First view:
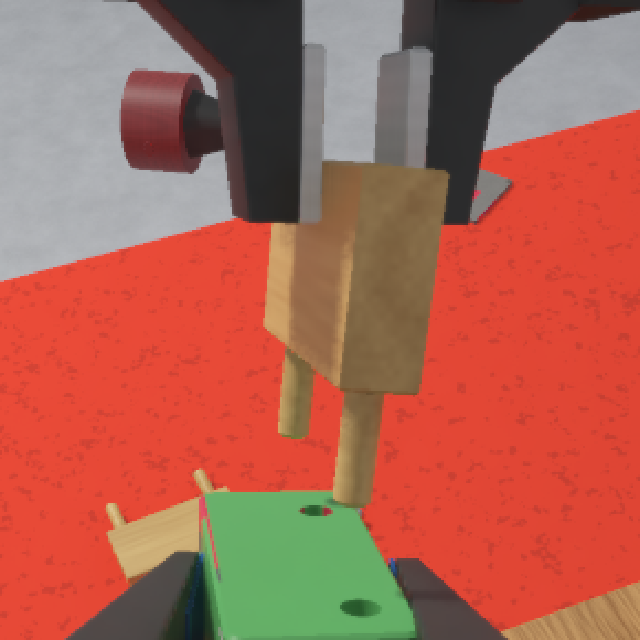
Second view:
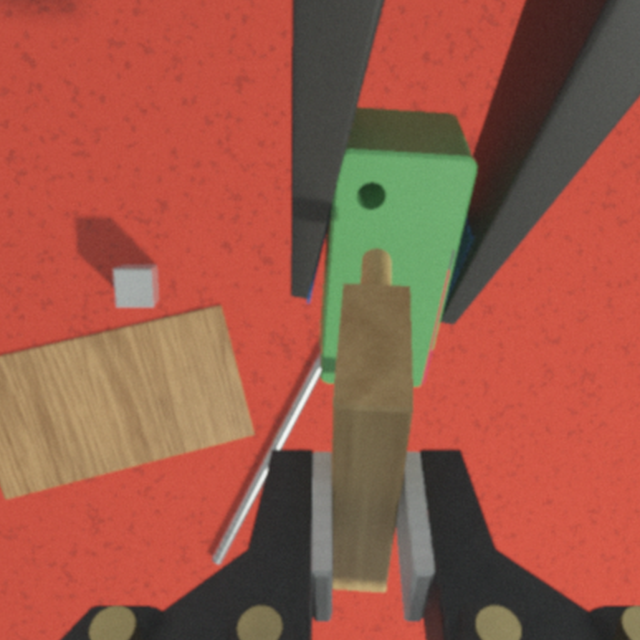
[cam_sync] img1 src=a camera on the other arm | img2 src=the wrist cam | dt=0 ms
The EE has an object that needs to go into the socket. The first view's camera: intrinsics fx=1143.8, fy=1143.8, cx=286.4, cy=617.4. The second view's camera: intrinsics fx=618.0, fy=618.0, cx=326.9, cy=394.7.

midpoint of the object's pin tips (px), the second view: [371, 338]
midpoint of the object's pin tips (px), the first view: [319, 466]
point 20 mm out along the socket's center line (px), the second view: [365, 354]
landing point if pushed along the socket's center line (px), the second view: [368, 303]

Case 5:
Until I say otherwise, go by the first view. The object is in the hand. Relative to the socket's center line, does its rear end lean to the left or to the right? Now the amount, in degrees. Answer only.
right, 4 deg

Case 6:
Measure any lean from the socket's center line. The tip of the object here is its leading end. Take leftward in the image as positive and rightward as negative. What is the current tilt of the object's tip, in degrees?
4°
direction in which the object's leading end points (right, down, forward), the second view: [0.07, -0.73, 0.68]
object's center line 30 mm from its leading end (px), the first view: [345, 220]

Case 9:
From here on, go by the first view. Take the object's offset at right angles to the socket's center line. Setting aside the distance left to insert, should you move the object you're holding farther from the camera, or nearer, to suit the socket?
Nearer

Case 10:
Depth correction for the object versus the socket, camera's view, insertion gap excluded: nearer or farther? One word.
nearer
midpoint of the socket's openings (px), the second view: [360, 282]
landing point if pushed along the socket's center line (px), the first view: [316, 541]
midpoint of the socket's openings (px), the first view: [336, 554]

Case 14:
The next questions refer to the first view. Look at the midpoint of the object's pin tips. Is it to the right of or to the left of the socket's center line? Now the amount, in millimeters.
left, 3 mm

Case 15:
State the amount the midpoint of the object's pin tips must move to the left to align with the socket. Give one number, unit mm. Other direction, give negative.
-3
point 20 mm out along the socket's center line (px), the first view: [343, 400]
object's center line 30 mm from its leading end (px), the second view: [365, 479]

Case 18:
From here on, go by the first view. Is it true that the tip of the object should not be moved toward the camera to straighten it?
Yes

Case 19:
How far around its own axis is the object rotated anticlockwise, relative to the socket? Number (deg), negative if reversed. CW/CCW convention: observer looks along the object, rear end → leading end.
4

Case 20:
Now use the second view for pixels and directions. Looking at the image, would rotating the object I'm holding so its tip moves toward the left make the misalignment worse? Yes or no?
No

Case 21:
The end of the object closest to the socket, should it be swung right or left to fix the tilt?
It should be swung left.

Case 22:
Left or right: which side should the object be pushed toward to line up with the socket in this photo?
left

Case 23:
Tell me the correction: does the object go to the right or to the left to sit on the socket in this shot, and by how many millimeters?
To the left, 1 millimeter
